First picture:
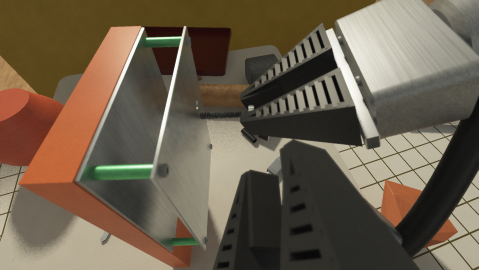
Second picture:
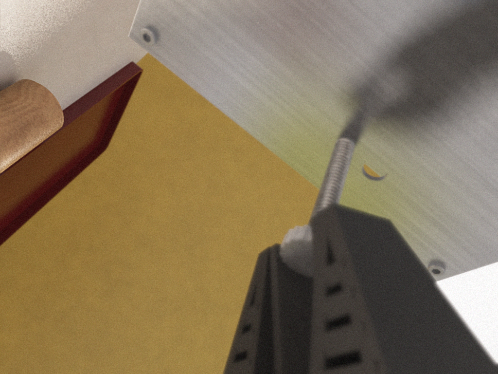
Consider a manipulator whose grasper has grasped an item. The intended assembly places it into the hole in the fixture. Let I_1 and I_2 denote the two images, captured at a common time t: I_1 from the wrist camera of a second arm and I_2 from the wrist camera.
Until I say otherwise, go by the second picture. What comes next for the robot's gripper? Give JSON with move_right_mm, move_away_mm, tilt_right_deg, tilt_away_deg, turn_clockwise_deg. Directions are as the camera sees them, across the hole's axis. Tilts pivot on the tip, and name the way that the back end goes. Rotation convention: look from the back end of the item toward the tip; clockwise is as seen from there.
{"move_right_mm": 9.1, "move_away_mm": 5.1, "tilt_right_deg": -4, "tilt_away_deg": 1, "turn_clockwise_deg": 0}

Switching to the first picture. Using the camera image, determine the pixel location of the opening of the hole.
[197, 104]

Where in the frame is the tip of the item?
[200, 116]

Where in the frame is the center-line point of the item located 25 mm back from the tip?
[237, 114]

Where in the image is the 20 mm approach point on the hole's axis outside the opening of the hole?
[228, 103]

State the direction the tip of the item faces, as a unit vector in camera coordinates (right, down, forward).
[-1.00, 0.03, 0.07]

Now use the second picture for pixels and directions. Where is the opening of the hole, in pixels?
[374, 171]

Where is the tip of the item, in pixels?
[345, 145]

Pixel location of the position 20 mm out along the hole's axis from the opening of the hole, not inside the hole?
[355, 228]

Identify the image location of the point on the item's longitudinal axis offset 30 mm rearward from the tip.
[317, 235]

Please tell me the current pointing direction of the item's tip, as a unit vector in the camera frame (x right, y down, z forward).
[0.34, -0.67, 0.66]

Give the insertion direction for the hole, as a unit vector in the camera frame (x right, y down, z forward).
[0.41, -0.66, 0.63]

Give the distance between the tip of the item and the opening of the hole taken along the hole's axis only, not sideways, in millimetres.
0 mm

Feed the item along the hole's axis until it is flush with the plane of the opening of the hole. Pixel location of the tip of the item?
[345, 144]

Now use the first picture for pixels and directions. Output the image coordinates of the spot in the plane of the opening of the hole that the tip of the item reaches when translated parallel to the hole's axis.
[199, 116]

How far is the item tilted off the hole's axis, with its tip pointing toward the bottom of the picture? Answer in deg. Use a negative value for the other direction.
0

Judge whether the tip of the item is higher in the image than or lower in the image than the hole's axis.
Lower
